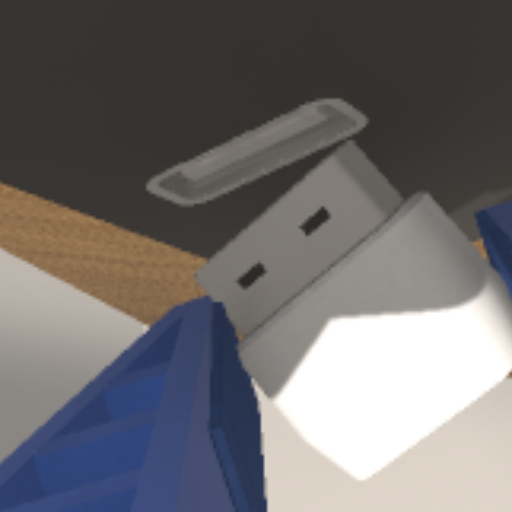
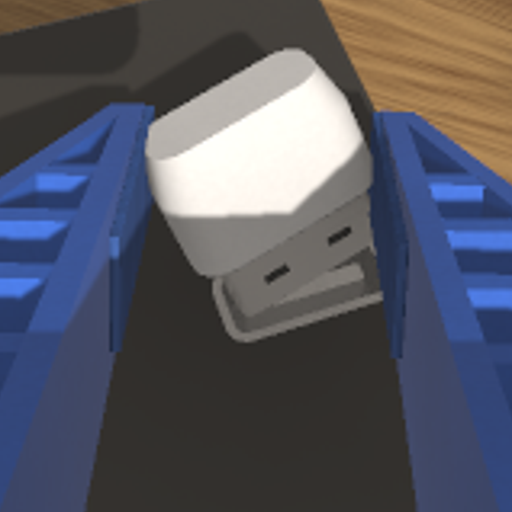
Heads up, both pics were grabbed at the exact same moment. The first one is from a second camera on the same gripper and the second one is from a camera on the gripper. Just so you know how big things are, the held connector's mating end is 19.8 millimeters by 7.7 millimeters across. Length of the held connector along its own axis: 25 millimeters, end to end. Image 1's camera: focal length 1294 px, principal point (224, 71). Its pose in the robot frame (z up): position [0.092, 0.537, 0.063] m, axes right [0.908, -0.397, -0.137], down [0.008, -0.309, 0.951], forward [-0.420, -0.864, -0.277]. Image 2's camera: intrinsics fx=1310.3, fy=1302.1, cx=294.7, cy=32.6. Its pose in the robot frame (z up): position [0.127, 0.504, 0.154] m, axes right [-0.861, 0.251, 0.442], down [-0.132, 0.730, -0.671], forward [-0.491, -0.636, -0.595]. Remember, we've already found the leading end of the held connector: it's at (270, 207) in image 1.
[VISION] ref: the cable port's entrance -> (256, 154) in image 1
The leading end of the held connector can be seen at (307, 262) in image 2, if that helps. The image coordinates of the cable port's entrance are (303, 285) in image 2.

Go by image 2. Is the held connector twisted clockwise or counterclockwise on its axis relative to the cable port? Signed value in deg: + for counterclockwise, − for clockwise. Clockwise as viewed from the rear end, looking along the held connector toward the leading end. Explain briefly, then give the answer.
Across its leading end, its midline runs from (237, 305) to (375, 220)
Matched to the cable port, that would run from (234, 299) to (378, 225)
So it's rolled about 7° counterclockwise
So: 7
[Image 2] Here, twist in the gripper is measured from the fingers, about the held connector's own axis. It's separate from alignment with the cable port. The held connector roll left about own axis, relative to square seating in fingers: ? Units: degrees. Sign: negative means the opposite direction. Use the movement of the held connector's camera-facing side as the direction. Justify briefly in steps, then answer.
Across its leading end, its midline runs from (237, 305) to (375, 220)
Square in the fingers, that would run from (232, 285) to (383, 239)
So it's rolled about 24° right
So: -24
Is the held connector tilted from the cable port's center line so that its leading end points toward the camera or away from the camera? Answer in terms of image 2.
toward
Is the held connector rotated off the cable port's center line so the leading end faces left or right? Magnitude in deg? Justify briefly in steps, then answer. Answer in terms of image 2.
Leading end at (307, 262)
20 mm back along its center line: (244, 136)
If it were straight, that would be at (319, 173)
The difference has a component of 80.9 px left
At about 8.86 px/mm, that's 80.9 / 8.86 = 9.1 mm
Its rear end leans asin(9.1 / 20) = 27° that way, so its leading end points right
So: right, 27°
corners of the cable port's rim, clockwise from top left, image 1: (151, 183), (326, 101), (361, 124), (193, 202)
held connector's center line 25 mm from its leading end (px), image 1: (443, 408)
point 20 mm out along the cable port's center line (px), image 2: (315, 201)
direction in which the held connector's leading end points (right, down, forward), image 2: [0.36, 0.81, 0.46]
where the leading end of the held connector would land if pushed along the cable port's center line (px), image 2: (303, 285)
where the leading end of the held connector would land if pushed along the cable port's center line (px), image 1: (256, 154)
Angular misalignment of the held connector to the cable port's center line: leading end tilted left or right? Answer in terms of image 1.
left
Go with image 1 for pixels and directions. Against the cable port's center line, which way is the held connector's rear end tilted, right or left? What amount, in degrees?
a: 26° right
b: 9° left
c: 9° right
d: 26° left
a
